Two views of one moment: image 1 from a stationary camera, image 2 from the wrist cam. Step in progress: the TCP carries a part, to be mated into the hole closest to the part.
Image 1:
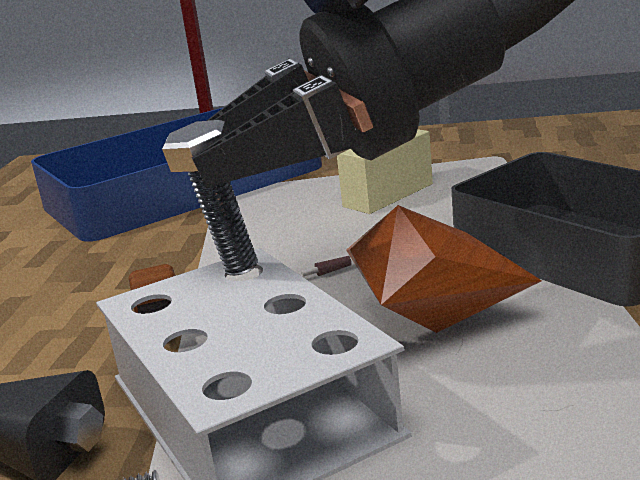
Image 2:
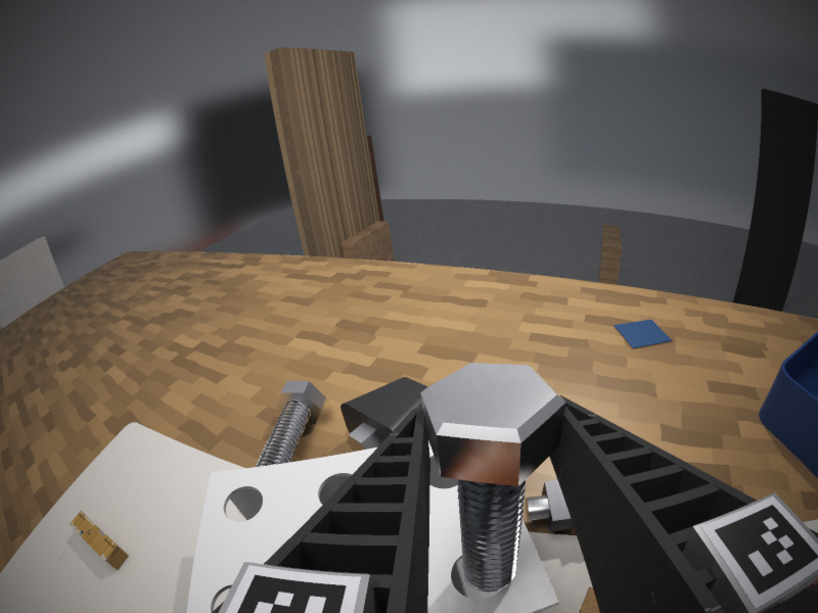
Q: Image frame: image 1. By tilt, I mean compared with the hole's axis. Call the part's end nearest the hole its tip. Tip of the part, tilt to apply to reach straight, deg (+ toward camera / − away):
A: 2°
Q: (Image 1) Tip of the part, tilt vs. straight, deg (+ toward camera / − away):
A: -2°
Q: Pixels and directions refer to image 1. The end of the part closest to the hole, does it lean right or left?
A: It leans right.
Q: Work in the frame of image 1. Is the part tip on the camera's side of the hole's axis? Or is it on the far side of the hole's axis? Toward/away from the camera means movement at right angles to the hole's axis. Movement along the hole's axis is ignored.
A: far side
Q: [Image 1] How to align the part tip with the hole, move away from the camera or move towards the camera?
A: towards
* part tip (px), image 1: (241, 266)
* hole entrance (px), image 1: (243, 272)
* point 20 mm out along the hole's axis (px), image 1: (238, 239)
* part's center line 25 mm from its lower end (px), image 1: (227, 227)
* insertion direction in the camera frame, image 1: [0.11, 0.91, 0.39]
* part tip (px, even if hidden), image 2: (489, 571)
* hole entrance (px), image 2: (479, 573)
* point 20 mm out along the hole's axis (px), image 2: (480, 553)
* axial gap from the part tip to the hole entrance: 1.8 mm
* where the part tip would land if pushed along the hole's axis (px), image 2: (489, 572)
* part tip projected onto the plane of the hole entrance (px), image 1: (242, 269)
